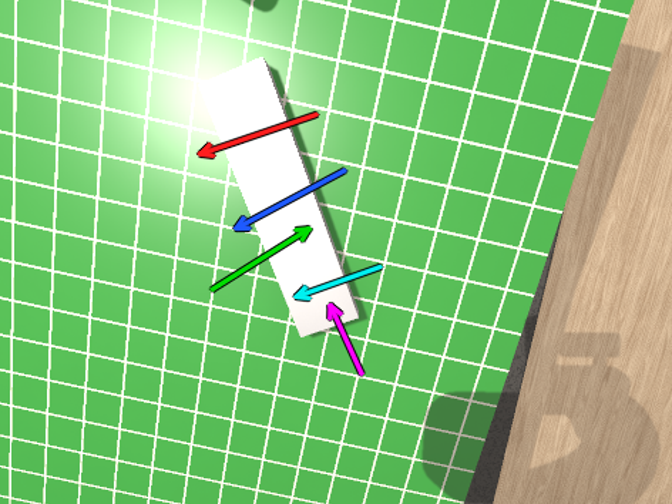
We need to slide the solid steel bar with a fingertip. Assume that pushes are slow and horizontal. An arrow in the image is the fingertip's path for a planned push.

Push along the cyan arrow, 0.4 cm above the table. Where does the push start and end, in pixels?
From (380, 266) to (296, 296)

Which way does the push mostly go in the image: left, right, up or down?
left

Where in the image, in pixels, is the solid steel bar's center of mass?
(285, 208)

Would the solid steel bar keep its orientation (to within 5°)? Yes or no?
No
